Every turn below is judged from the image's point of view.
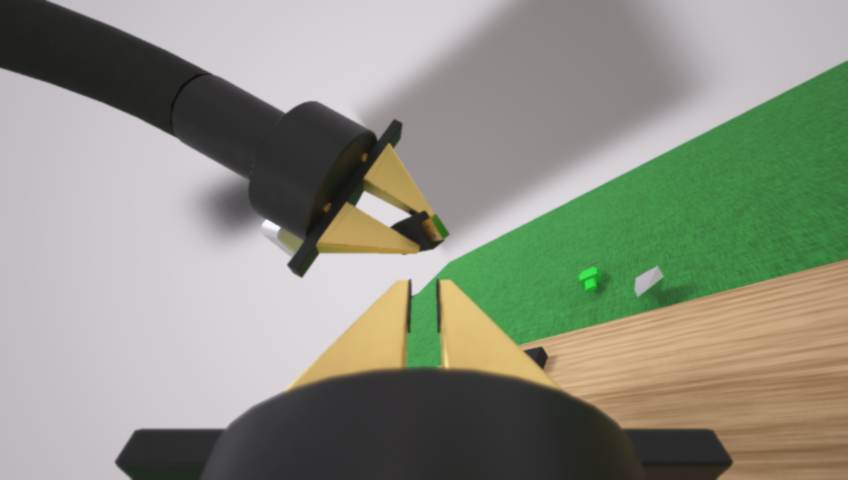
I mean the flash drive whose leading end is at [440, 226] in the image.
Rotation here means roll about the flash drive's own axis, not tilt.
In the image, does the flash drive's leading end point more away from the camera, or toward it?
toward

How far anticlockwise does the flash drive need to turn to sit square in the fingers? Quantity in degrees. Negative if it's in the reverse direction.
19.6
